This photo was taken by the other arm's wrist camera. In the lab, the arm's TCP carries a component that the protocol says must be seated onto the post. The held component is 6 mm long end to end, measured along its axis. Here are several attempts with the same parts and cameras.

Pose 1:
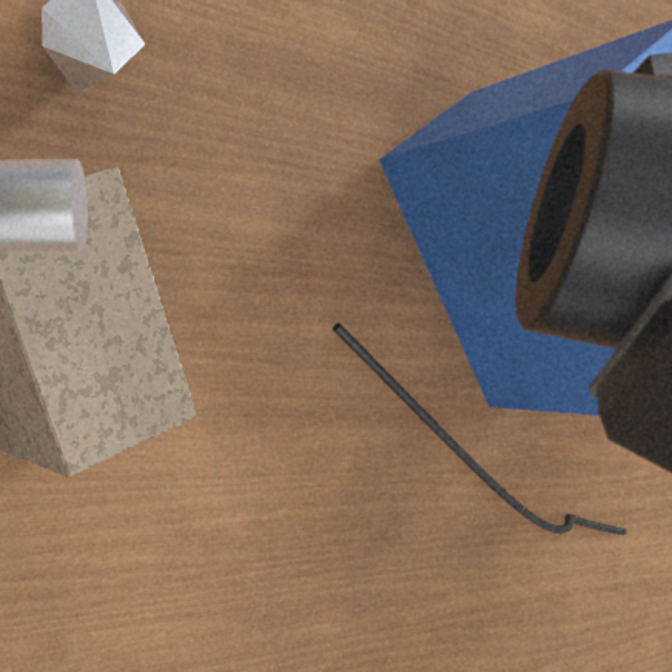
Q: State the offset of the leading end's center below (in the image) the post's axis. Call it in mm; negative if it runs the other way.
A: 0.1
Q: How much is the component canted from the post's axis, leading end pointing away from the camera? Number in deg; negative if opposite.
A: 12.2
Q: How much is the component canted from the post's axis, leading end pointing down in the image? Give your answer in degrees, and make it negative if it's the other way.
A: -10.7
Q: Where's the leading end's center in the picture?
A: (554, 204)
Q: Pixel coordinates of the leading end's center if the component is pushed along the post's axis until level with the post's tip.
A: (61, 207)

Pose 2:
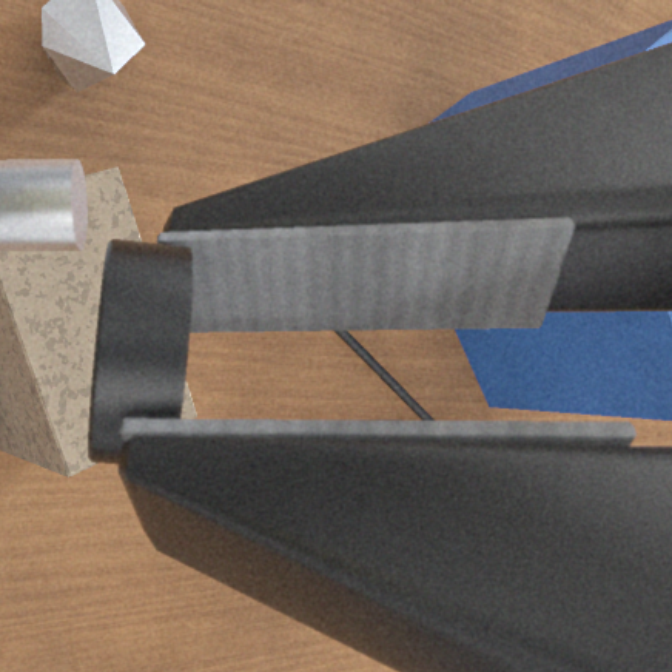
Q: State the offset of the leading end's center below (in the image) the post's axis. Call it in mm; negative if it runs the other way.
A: 10.3
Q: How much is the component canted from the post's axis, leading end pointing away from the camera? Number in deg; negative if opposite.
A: -6.5
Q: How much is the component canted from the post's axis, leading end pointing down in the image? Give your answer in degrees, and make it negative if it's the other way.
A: -6.2
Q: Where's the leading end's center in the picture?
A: (98, 350)
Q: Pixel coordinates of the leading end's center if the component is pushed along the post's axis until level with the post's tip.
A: (80, 350)

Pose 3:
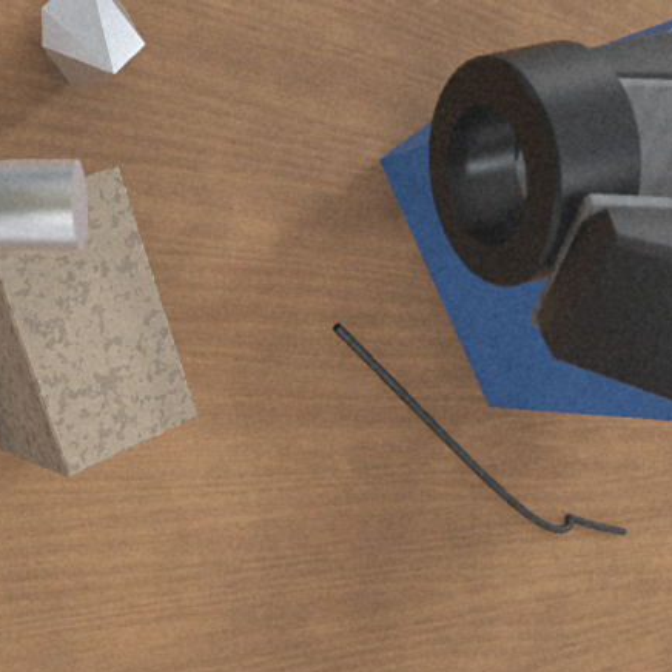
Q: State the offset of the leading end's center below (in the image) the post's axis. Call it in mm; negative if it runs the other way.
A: -1.8
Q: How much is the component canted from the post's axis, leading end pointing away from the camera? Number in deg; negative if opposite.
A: -12.8
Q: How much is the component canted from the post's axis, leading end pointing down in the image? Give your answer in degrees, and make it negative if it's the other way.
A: 11.5
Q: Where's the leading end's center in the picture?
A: (483, 177)
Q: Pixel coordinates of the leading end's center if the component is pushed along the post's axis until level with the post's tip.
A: (78, 179)

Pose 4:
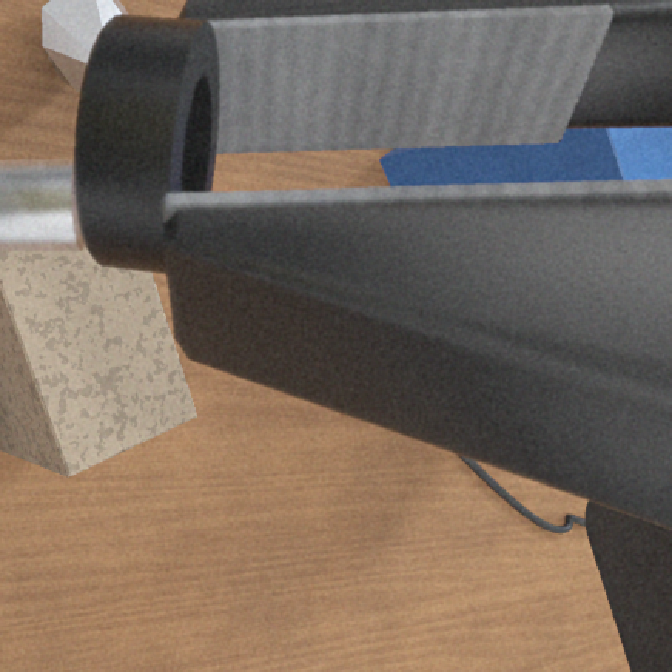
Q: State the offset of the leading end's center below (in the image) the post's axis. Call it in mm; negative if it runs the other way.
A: -4.0
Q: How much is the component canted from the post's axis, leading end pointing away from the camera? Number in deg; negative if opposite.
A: 8.6
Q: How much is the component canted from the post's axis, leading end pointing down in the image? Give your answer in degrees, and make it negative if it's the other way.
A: -6.4
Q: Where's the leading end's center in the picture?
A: (112, 145)
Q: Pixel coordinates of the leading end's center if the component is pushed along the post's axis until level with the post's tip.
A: (69, 146)

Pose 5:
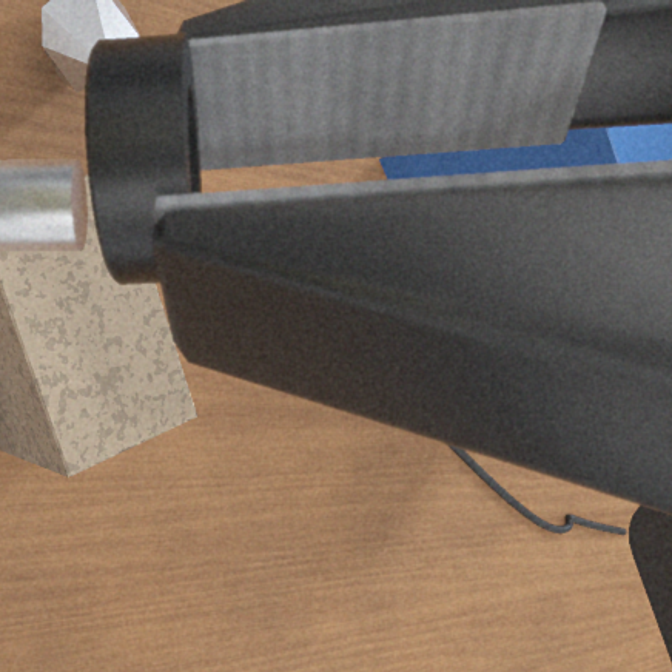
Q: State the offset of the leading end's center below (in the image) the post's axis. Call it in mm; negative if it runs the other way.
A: -2.6
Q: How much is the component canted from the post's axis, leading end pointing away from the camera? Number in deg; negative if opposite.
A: 1.9
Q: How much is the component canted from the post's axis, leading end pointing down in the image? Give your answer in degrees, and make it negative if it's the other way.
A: 2.8
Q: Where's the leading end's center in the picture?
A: (109, 167)
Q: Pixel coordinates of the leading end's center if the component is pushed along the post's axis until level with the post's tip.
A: (72, 167)

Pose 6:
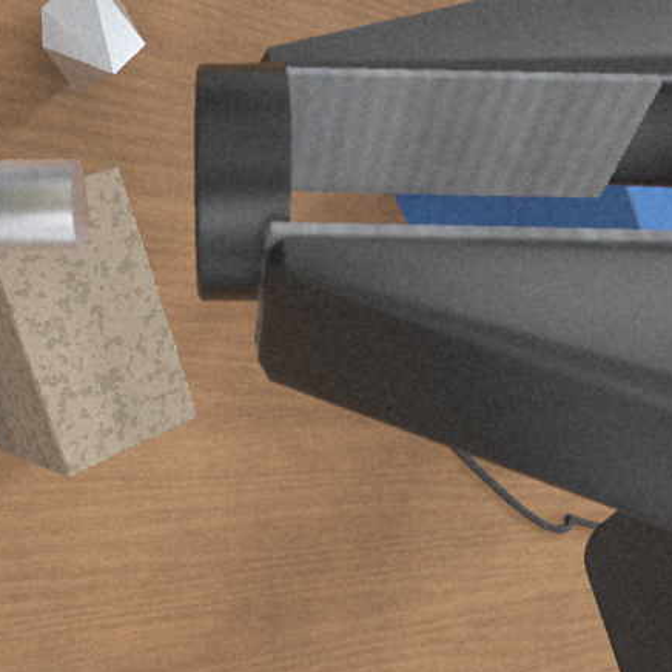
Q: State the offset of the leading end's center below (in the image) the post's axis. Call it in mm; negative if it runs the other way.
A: -1.3
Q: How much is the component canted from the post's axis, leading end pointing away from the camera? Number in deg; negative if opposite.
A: 0.0
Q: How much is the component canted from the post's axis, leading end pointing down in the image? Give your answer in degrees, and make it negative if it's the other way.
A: 0.0
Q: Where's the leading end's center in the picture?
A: (197, 186)
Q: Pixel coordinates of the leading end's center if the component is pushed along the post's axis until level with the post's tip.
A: (76, 187)

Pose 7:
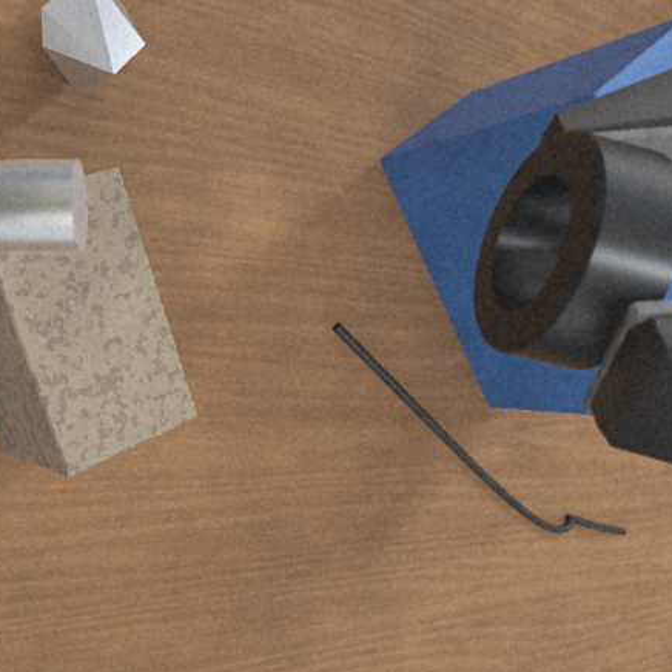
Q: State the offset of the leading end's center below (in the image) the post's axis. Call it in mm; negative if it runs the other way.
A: 2.7
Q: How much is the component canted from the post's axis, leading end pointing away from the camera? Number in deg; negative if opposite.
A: -4.4
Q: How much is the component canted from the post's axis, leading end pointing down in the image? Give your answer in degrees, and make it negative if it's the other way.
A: -13.7
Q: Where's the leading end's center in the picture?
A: (527, 242)
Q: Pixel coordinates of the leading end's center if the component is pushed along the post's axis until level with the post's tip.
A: (80, 244)

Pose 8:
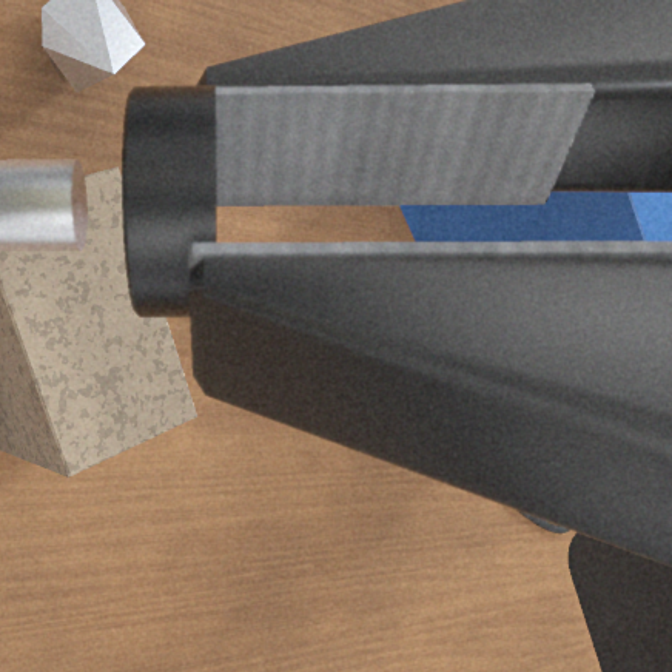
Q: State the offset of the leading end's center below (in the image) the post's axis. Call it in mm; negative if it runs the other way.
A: 0.0
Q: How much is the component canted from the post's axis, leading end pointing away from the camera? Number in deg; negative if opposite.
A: 0.0
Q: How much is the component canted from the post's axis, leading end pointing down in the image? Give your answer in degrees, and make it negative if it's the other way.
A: 0.0
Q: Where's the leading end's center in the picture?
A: (135, 205)
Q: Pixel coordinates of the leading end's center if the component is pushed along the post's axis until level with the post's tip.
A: (79, 205)
